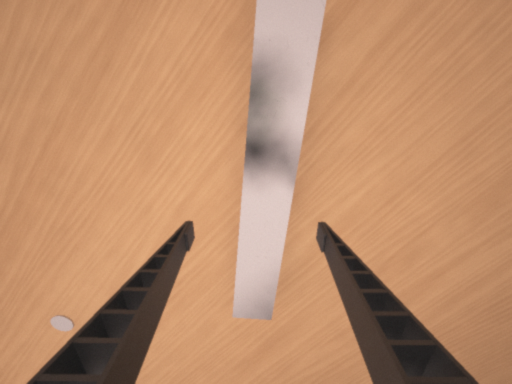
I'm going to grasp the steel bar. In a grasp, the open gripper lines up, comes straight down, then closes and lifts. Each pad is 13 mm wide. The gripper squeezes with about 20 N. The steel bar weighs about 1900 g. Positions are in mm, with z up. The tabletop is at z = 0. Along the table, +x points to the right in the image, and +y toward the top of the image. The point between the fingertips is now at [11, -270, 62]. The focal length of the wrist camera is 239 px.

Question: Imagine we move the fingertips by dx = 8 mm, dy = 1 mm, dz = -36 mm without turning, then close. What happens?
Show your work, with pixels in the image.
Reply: Open fingertips: [216, 203] and [317, 203]
Their height above the table: 26 mm
Way in: clear.
Between the pads: nothing. They close 2 mm short of it.
Answer: The fingers miss it, and close on air.

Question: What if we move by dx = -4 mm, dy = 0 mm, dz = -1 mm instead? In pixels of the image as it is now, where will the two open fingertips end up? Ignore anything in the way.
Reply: [188, 228] and [310, 229]

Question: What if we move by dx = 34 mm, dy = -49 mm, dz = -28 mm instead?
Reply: [250, 260] and [344, 261]
